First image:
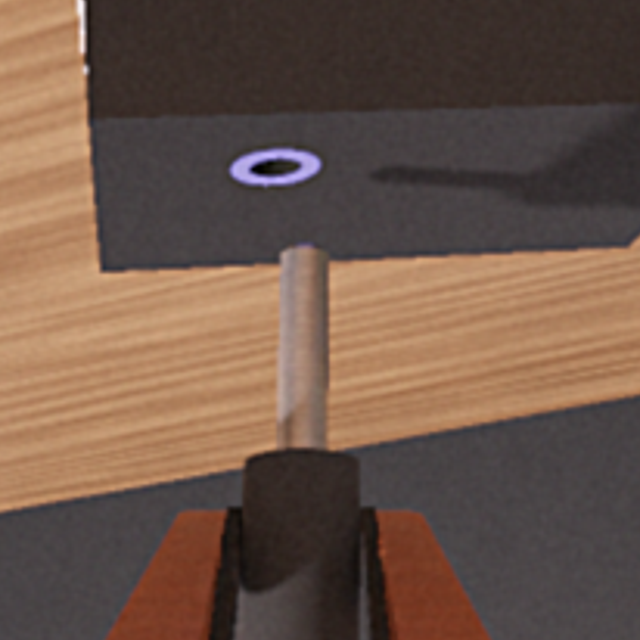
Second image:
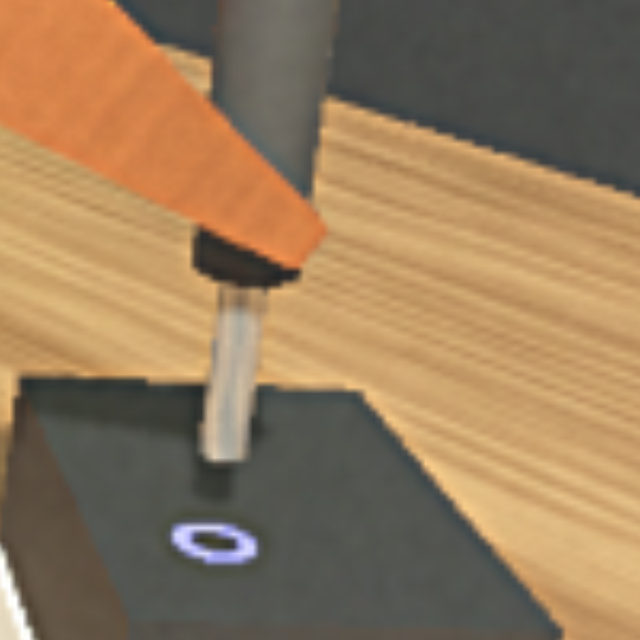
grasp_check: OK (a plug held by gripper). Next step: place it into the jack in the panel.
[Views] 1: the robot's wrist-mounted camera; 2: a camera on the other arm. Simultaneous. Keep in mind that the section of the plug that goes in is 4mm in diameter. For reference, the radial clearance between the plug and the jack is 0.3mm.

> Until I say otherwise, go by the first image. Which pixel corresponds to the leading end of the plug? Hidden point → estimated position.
(305, 250)
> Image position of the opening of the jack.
(275, 167)
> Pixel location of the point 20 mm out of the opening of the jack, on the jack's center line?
(295, 401)
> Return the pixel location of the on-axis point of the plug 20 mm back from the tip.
(301, 488)
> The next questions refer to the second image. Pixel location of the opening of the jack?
(214, 542)
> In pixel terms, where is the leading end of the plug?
(222, 456)
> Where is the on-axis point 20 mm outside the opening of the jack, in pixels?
(250, 325)
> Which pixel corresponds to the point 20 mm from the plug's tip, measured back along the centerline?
(248, 243)
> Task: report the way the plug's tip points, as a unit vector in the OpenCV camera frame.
[-0.06, 0.87, 0.49]
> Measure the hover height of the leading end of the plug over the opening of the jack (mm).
7
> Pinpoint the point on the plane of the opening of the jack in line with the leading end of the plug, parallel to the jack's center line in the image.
(209, 533)
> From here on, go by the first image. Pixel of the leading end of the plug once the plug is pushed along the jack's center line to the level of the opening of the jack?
(297, 166)
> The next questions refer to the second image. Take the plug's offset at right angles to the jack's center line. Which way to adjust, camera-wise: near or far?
Near.
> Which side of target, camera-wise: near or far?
Far.
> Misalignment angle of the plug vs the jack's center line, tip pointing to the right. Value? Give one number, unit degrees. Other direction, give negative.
2
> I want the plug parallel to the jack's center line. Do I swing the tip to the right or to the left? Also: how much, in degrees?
2° left
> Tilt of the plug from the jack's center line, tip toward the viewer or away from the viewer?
Away
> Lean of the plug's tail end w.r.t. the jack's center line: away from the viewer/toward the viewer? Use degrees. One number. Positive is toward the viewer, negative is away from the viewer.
7
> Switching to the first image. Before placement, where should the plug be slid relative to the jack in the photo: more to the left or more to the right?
It should be slid more to the left.
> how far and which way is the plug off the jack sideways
2 mm right
